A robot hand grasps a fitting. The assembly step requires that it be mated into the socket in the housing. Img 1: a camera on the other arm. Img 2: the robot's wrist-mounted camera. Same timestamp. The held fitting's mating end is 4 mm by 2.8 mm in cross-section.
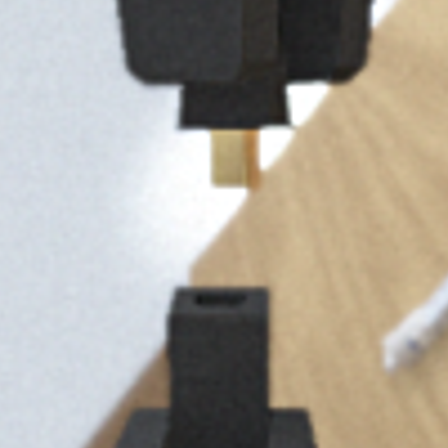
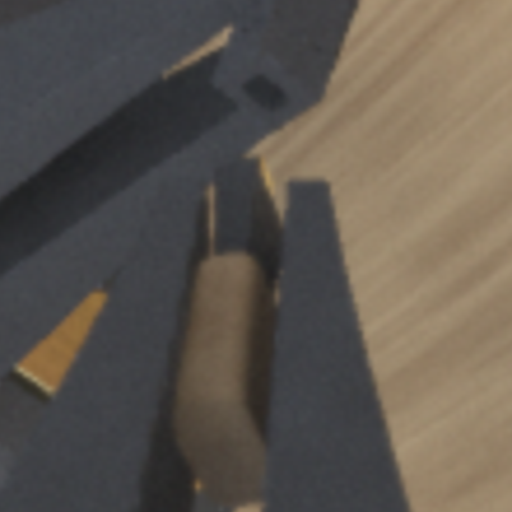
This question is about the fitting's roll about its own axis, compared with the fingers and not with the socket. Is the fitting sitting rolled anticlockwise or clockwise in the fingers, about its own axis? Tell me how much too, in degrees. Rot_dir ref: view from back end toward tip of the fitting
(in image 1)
Can't tell exactly from this view: probably between 12° anticlockwise and 47° anticlockwise. I'd look again from closer, or from another side.
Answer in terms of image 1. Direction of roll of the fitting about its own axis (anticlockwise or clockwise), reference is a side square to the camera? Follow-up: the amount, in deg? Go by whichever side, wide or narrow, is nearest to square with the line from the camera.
Unclear from this view: probably between 60° clockwise and 15° clockwise. A closer look or another angle would help.
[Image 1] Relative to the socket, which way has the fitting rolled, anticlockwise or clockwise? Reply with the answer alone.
clockwise
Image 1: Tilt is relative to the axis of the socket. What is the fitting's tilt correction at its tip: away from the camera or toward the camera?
The tip needs 14° away from the camera.
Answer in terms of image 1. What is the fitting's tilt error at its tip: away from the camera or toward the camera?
The tip is off by 14° toward the camera.
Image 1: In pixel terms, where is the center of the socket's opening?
(219, 299)
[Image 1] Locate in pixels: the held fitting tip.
(235, 189)
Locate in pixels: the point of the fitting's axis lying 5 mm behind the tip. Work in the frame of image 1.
(234, 130)
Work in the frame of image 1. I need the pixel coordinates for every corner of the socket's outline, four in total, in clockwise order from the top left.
(195, 292), (245, 292), (244, 306), (191, 305)
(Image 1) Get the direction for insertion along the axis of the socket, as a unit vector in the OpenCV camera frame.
[0.00, 0.97, 0.26]
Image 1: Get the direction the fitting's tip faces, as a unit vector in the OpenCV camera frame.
[0.01, 1.00, 0.02]
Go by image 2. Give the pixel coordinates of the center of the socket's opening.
(265, 93)
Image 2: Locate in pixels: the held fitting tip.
(254, 173)
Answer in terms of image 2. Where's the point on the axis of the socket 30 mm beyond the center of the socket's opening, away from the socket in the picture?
(192, 320)
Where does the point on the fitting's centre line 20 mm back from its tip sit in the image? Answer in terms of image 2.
(241, 306)
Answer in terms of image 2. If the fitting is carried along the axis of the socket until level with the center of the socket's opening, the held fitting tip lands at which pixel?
(275, 104)
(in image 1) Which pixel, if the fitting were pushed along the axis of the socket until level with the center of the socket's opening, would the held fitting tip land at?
(237, 300)
